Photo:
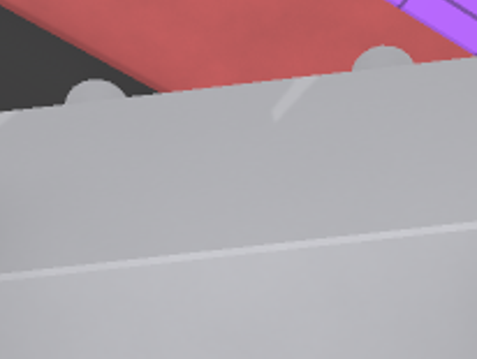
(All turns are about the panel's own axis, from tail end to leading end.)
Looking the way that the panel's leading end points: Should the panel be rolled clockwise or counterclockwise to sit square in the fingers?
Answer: clockwise
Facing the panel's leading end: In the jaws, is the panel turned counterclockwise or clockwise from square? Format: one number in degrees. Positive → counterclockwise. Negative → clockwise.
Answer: -6
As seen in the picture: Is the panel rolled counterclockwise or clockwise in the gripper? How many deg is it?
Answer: counterclockwise, 6°
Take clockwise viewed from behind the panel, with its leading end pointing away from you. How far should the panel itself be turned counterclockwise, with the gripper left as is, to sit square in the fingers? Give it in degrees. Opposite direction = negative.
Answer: -6
